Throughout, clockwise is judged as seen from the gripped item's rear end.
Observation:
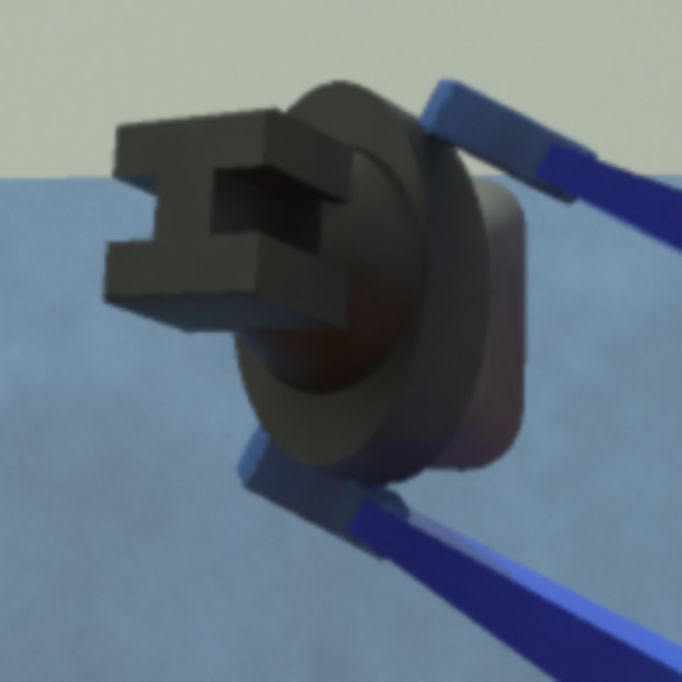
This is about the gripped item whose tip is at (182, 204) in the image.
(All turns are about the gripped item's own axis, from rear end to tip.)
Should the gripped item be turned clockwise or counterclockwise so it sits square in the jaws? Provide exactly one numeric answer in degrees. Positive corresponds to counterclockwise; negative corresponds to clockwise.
29
